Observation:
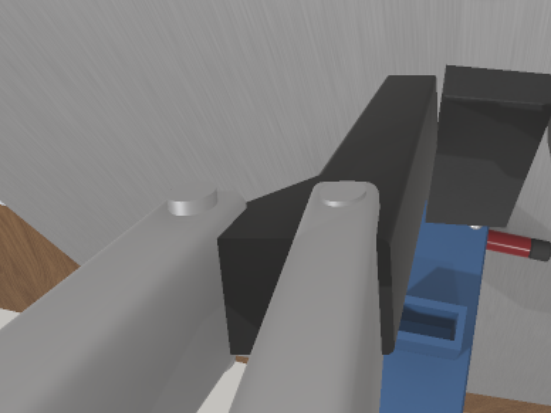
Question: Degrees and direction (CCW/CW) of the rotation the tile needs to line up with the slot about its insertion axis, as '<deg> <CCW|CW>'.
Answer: 7 CW
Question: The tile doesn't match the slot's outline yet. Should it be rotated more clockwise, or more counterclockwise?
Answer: It should be rotated more clockwise.
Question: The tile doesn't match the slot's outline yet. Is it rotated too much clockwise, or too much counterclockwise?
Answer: It's rotated too much counterclockwise.
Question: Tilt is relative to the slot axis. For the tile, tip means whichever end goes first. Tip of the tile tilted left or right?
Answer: Right
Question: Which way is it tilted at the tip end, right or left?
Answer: right
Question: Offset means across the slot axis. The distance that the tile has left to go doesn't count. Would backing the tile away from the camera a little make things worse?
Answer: Yes
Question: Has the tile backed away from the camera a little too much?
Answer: Yes
